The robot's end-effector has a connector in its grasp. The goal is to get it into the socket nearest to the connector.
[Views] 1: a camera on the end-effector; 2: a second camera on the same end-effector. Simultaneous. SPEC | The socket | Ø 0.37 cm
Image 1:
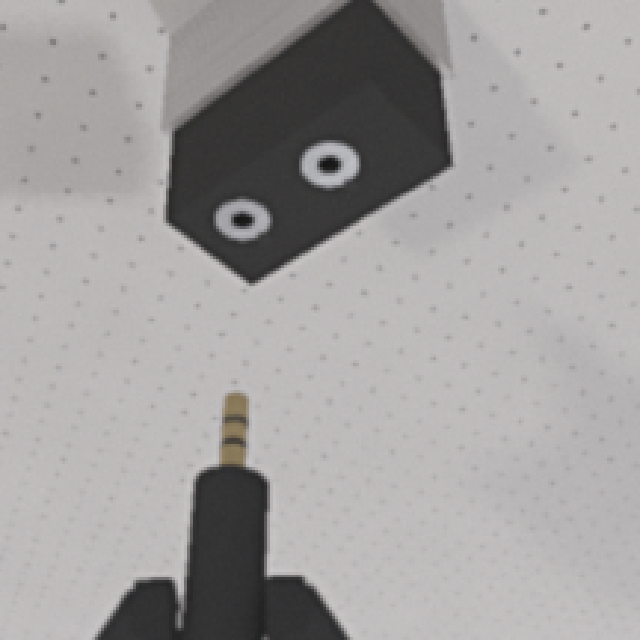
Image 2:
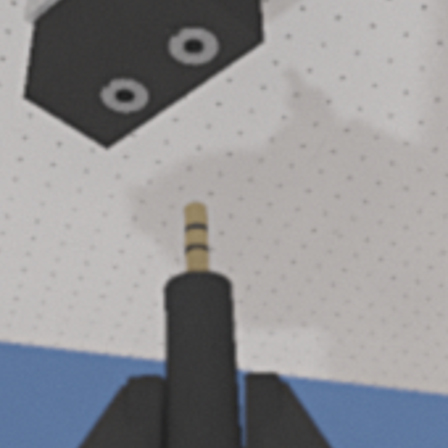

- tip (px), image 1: [236, 396]
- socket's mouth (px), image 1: [242, 220]
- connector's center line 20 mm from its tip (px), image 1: [228, 527]
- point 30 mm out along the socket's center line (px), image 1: [237, 379]
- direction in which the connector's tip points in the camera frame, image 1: [0.01, -0.79, 0.61]
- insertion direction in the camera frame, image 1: [-0.01, -0.82, 0.58]
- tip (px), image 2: [195, 206]
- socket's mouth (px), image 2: [193, 46]
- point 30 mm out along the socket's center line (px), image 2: [194, 184]
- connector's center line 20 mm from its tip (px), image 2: [199, 325]
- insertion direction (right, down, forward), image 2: [-0.06, -0.80, 0.60]
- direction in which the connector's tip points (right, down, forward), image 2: [-0.08, -0.82, 0.57]
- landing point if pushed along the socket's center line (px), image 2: [194, 50]
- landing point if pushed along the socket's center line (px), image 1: [242, 216]
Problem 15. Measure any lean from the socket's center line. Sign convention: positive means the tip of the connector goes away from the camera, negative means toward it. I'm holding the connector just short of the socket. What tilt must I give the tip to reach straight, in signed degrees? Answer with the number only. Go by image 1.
-2
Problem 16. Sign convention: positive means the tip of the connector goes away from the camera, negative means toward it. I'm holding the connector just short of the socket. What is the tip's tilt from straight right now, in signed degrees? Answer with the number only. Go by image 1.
2
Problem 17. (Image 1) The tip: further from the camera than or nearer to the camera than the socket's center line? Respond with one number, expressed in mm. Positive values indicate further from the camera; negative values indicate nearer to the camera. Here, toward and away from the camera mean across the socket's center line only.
-0.9
